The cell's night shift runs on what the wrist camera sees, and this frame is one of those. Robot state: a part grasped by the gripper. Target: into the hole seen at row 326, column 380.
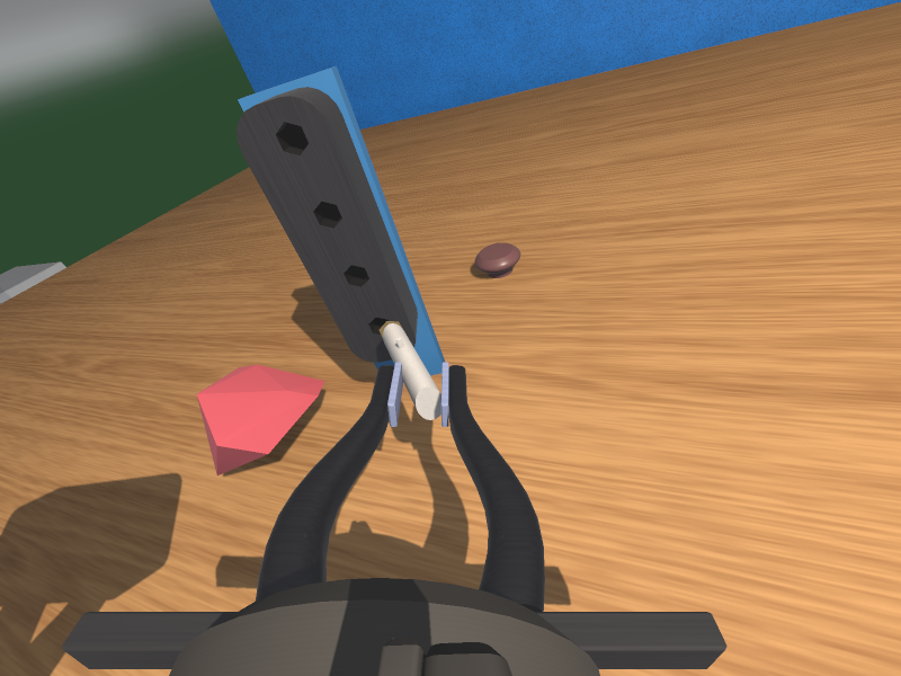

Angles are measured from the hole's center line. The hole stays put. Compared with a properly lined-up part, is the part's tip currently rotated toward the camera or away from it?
The tip is rotated 11° away from the camera.

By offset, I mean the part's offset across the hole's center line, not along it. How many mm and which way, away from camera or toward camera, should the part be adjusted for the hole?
9.5 mm away from the camera.

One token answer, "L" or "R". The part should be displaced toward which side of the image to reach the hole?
L

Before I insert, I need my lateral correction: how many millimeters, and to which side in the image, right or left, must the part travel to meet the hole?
4.5 mm, left

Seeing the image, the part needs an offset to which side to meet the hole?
The left

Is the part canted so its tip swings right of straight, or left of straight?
Left
